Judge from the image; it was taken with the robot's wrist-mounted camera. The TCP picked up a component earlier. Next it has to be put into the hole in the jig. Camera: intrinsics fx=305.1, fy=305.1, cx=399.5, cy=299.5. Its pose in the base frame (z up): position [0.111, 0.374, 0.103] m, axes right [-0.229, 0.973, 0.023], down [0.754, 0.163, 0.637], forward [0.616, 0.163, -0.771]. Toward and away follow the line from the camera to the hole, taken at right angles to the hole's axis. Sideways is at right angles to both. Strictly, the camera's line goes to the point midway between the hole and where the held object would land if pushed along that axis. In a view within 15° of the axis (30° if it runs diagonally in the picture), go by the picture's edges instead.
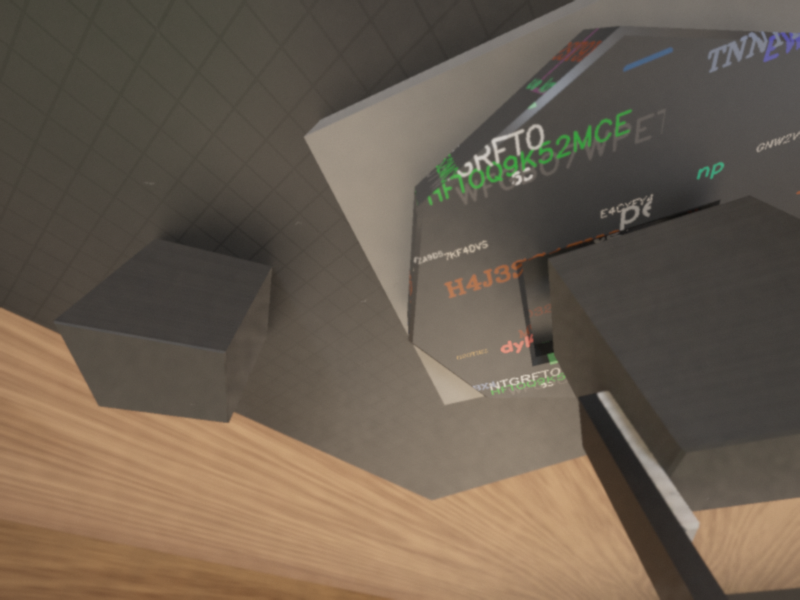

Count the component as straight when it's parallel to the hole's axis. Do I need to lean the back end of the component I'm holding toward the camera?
Yes.
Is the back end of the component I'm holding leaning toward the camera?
No.
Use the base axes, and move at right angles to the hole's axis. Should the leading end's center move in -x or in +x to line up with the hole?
+x
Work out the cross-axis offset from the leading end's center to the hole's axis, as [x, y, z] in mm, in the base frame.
[6.3, -0.3, 0.0]
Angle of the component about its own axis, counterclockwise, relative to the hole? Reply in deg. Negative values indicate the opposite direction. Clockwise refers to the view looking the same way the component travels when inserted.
0.5
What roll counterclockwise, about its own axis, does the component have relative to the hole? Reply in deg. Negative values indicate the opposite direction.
0.5
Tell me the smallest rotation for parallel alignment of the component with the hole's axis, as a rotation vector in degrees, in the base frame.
[2, -2, 0]
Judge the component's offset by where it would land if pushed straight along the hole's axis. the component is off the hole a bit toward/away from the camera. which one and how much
toward, 3 mm
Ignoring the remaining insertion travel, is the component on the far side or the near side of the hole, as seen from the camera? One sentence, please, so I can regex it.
It is on the near side.
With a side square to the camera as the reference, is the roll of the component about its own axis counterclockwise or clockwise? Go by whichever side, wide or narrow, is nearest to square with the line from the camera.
Clockwise
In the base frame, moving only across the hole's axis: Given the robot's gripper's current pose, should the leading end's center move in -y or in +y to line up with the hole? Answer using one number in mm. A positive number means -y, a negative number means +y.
0
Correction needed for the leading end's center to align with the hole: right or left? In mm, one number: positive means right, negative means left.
-6
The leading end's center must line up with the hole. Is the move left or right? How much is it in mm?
6 mm left
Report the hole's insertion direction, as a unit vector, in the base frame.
[0.00, 0.00, -1.00]
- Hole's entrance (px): (606, 300)
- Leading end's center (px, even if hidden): (629, 291)
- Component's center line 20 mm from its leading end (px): (684, 350)
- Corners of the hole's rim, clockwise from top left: (524, 266), (708, 210), (674, 329), (537, 361)
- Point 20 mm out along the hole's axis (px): (652, 354)
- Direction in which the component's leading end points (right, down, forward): [-0.05, -0.67, 0.74]
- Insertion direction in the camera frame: [-0.02, -0.64, 0.77]
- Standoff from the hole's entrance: 3 mm
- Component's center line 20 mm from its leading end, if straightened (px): (685, 347)
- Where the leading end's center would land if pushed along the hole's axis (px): (622, 283)
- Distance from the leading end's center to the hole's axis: 6 mm
